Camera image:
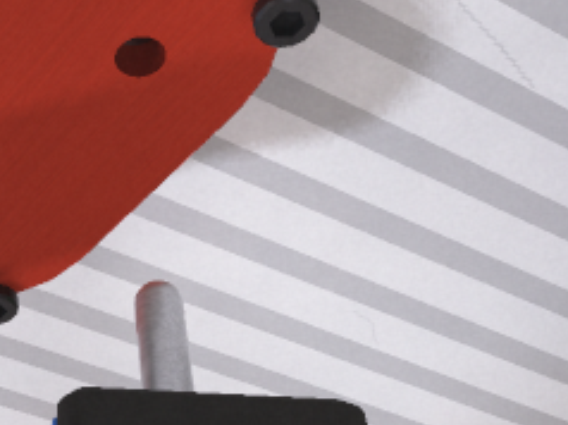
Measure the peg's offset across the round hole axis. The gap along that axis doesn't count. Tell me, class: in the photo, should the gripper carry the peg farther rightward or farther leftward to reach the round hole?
It should carry it farther rightward.

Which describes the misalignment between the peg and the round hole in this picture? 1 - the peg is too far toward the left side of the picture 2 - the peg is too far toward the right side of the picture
1

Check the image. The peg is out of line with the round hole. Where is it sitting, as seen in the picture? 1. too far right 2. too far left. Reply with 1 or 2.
2

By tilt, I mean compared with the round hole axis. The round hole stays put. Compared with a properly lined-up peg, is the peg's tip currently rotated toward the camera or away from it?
The tip is rotated 3° away from the camera.

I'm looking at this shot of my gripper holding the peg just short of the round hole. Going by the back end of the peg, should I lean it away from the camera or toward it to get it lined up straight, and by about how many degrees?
Away from the camera, 3°

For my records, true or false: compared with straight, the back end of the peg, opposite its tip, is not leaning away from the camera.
True
